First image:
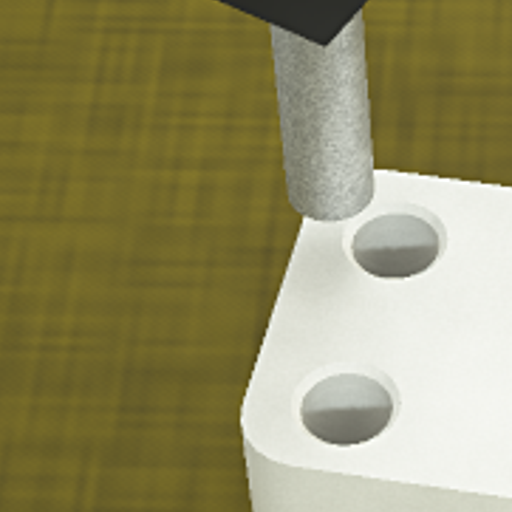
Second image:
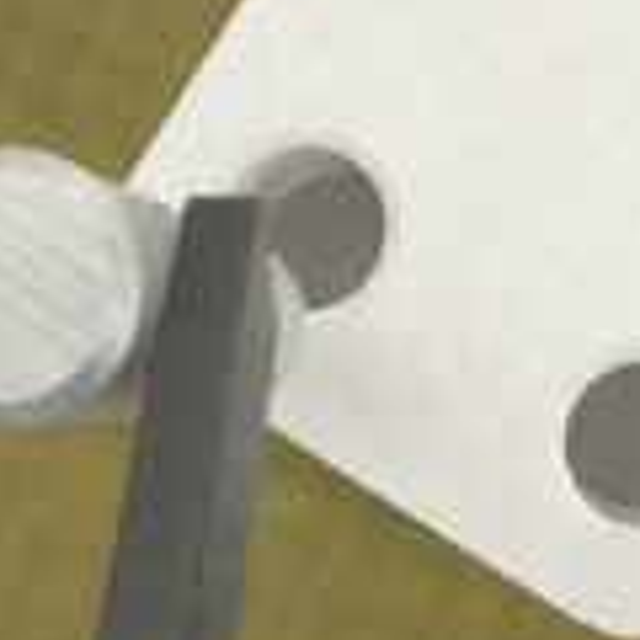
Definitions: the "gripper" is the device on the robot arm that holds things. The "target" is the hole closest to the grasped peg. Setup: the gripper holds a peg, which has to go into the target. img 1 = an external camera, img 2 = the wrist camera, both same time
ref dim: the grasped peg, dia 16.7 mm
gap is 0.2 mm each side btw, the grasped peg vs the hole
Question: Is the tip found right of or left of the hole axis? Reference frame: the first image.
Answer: Left
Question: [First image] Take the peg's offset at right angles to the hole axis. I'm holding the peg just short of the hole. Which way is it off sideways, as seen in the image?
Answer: Left.
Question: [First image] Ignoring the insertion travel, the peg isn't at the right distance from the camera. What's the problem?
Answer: It's too far from the camera.
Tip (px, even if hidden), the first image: (331, 194)
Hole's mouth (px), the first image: (395, 240)
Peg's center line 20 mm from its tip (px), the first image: (325, 121)
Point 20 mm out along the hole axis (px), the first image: (390, 169)
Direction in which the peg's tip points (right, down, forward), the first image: [-0.03, 0.65, 0.76]
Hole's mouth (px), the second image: (301, 226)
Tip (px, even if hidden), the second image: (221, 323)
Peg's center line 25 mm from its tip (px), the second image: (169, 314)
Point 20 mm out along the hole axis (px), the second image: (272, 209)
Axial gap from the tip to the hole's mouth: 0.0106 m
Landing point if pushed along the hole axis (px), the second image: (239, 326)
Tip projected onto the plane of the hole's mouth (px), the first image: (334, 232)
